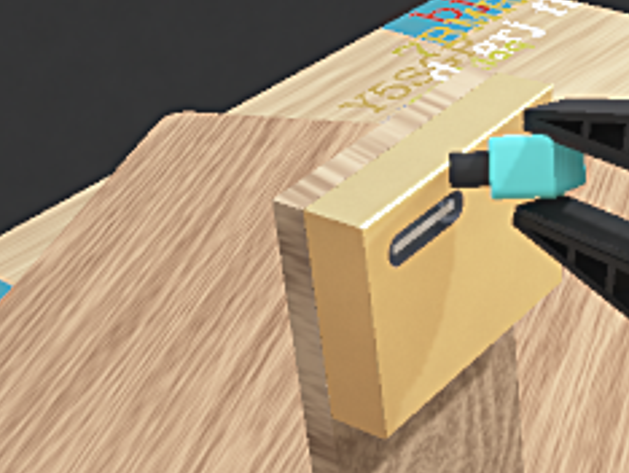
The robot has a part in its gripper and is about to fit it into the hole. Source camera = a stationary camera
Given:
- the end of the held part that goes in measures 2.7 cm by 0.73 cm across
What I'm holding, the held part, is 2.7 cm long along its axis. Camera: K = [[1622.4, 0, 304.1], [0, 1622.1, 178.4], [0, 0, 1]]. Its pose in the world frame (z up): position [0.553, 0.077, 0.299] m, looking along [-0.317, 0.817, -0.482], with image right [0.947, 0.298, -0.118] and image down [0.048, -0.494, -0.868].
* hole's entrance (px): (427, 227)
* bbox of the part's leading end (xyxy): [448, 152, 459, 188]
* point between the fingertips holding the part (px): (540, 161)
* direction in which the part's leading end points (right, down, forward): [-0.98, 0.04, 0.17]
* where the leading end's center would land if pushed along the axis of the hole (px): (421, 161)
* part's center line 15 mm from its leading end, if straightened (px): (515, 187)
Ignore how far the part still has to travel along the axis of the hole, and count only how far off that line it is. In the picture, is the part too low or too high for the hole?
It's too high in the picture.
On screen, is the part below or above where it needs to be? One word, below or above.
above
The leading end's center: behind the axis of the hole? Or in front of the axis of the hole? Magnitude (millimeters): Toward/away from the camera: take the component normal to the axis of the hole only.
9 mm in front
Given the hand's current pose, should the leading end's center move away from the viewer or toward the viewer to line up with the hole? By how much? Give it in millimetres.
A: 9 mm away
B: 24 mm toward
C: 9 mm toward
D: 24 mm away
A
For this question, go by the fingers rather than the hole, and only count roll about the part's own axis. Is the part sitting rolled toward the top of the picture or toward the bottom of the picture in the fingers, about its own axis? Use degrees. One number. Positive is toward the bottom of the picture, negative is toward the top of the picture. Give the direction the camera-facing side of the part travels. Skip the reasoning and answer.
-20.6
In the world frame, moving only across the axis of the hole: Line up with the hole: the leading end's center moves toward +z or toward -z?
-z
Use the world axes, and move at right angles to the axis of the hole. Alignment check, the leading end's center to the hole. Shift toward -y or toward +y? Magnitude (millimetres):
0 mm
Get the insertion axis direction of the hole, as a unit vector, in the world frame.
[-0.93, 0.38, 0.00]
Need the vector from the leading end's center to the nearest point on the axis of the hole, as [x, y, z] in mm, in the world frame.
[-0.1, -0.3, -16.0]
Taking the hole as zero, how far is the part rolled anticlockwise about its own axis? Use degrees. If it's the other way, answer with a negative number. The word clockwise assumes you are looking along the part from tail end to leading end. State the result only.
-29.6
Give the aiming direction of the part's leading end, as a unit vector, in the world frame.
[-0.98, -0.17, -0.01]
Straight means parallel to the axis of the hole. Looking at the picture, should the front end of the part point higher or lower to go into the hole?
higher
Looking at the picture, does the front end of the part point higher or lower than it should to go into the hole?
lower
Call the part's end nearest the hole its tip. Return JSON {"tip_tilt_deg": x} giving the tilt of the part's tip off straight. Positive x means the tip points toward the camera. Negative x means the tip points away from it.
{"tip_tilt_deg": 26.8}
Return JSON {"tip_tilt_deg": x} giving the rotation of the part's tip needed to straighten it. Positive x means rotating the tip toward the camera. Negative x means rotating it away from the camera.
{"tip_tilt_deg": -26.8}
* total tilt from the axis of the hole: 32.3 degrees
